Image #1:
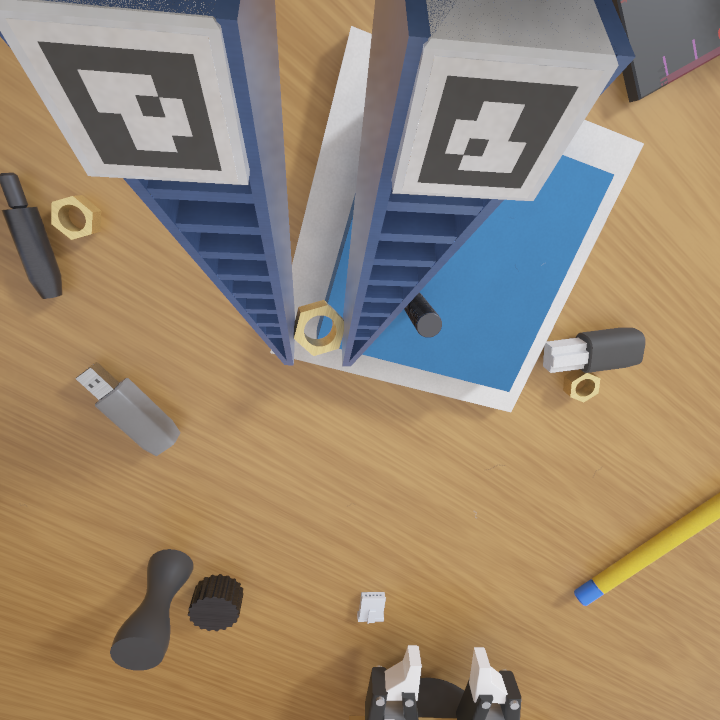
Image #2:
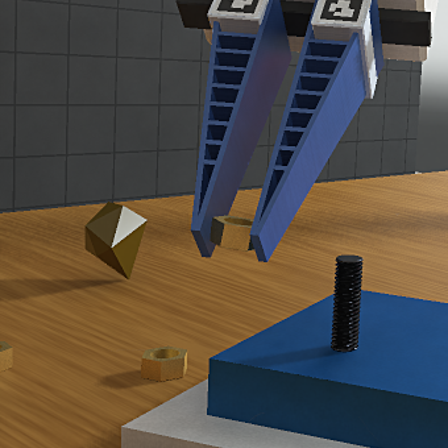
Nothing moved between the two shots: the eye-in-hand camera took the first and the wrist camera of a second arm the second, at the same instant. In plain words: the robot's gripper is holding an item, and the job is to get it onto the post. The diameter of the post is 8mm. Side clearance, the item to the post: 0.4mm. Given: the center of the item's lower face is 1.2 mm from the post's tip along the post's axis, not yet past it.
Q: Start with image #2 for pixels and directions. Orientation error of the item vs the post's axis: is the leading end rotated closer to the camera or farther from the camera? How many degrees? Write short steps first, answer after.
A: Leading end at [235, 244]
10 mm back along its center line: [241, 210]
If it were straight, that would be at [236, 210]
The difference has a component of 0.1 px farther from the camera
At about 0.7 px/mm, that's 0.1 / 0.7 = 0.1 mm
Its tail end leans asin(0.1 / 10) = 1° that way, so its leading end points closer to the camera
Answer: 1° closer

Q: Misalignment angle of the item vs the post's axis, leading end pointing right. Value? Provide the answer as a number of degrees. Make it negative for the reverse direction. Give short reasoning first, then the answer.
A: Leading end at [235, 244]
10 mm back along its center line: [241, 210]
If it were straight, that would be at [236, 210]
The difference has a component of 5.4 px right
At about 3.68 px/mm, that's 5.4 / 3.68 = 1.5 mm
Its tail end leans asin(1.5 / 10) = 9° that way, so its leading end points left
Answer: -9

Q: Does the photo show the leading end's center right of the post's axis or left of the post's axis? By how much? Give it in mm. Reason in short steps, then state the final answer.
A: Leading end at [235, 244], post at [349, 257]
Gap along the axis ≈ 1.2 mm
Pushed straight on, it lands at [234, 248]
Its miss has a component of 115.1 px left
Scale that way ≈ 3.61 px/mm
Offset = 115.1 / 3.61 = 31.9 mm
Answer: 31.9 mm left

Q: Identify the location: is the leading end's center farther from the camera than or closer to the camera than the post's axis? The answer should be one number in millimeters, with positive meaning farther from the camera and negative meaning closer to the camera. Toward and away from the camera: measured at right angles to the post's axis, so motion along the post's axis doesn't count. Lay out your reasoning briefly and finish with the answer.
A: Image #2: leading end at [235, 244], post at [349, 257]
Image #1: leading end at [317, 324], post at [429, 325]
Let g be the gap along the axis, d the offset away from image #2's camera, and s the offset to the right in image #2
s ≈ -31.8 mm
In image #2 it looks 2.6 mm out along the axis: 0.97 g + 0.24 d + 0.02 s = 2.6
In image #1 it looks -18.6 mm out along the axis: 0.39 g - 0.84 d + 0.38 s = -18.6
Solving: g = 1.3 mm, d = 8.3 mm
Answer: 8.3

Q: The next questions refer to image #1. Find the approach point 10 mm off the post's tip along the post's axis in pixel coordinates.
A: [437, 337]

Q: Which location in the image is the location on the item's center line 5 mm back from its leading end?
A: [319, 329]

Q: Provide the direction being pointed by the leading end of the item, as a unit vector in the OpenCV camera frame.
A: [-0.22, -0.35, 0.91]

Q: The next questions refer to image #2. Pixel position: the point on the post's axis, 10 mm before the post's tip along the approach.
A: [351, 223]

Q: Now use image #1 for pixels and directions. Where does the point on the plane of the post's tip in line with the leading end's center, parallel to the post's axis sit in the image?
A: [317, 322]
